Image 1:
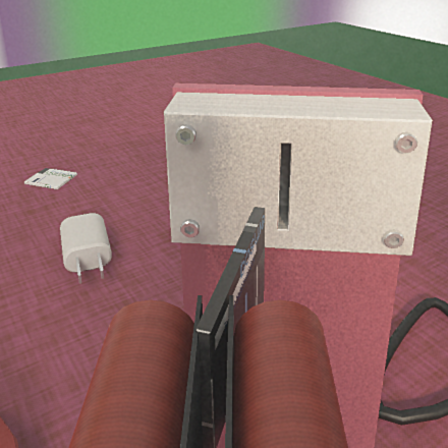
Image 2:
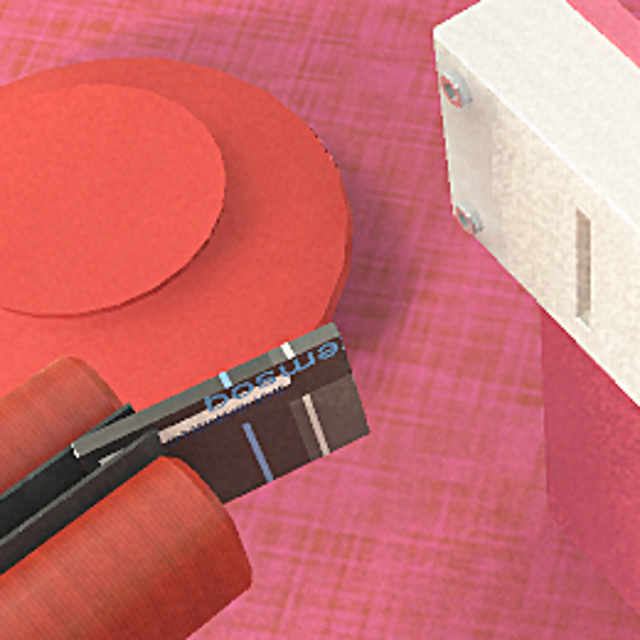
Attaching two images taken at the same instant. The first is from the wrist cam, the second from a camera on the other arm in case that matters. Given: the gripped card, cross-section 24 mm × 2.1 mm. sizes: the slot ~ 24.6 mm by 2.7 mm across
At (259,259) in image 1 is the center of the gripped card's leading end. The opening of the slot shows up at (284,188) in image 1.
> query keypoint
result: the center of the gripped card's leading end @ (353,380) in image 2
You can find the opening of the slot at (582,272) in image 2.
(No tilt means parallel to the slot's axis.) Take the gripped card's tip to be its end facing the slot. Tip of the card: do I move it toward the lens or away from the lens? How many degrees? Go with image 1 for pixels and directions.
Away from the lens, 2.4°
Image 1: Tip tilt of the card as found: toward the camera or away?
As found, the tip is tilted 2.4° toward the camera.
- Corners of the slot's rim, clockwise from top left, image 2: (575,207), (589,220), (588,331), (576,318)
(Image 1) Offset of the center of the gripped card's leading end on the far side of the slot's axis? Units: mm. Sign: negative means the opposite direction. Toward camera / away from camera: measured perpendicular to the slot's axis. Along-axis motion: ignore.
-1.2
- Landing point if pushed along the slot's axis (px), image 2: (560,244)
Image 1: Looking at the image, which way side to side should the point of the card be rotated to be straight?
Left
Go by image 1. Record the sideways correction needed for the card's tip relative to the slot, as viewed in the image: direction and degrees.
Left, 10.2°
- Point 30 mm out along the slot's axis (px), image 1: (282,258)
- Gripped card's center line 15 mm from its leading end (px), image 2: (239,434)
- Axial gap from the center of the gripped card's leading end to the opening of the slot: 32.5 mm
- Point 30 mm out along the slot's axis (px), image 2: (392,398)
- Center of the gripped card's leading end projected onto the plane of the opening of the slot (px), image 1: (267,182)
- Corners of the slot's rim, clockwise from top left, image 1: (280,143), (291,143), (288,230), (277,229)
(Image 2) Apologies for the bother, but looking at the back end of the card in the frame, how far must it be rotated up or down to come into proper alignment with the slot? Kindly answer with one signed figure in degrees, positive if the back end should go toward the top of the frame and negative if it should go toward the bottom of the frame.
-7.9°
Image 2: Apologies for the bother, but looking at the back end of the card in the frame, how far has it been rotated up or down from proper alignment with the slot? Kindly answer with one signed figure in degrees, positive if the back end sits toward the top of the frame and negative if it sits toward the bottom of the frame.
+7.9°
